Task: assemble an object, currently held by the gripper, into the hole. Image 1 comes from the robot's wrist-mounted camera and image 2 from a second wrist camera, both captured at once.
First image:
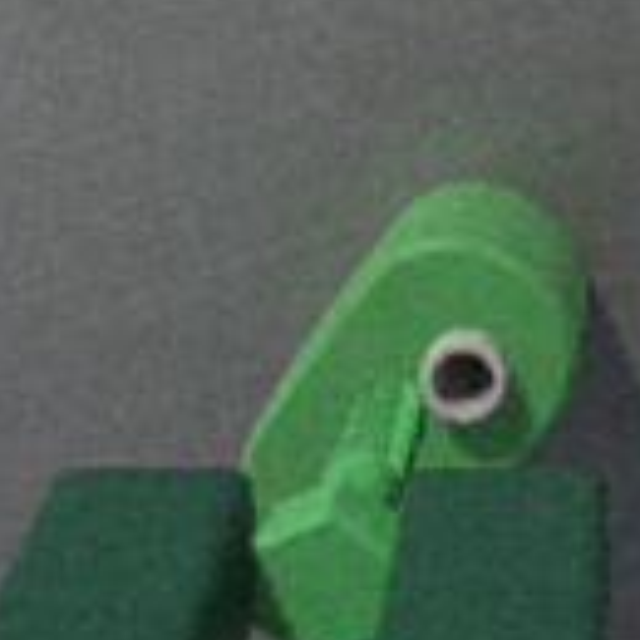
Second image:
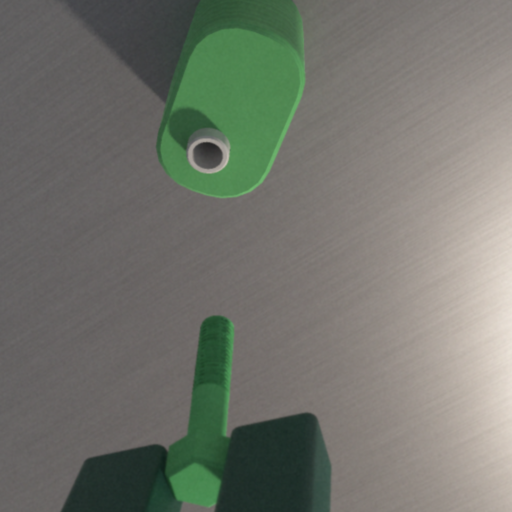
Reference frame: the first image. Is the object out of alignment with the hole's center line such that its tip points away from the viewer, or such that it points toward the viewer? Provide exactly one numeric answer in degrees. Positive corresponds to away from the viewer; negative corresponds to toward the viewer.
0.0
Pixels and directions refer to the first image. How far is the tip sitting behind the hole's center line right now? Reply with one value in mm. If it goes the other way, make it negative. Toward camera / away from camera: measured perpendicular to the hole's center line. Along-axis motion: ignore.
-10.1
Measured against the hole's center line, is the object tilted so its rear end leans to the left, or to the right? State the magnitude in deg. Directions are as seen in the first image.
0.0°
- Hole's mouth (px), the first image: [462, 381]
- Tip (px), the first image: [392, 411]
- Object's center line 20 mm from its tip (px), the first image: [356, 503]
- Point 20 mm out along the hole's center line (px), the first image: [442, 448]
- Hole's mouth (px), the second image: [207, 155]
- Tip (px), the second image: [217, 327]
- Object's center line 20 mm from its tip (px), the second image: [209, 409]
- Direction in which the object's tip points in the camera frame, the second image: [-0.05, -0.56, 0.83]
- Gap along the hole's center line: 43.4 mm
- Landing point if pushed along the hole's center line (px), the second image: [230, 198]
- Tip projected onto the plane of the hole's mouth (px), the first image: [446, 273]
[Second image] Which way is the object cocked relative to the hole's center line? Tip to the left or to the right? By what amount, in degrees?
0.0°
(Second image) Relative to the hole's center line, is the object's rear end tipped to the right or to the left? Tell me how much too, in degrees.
0.0°
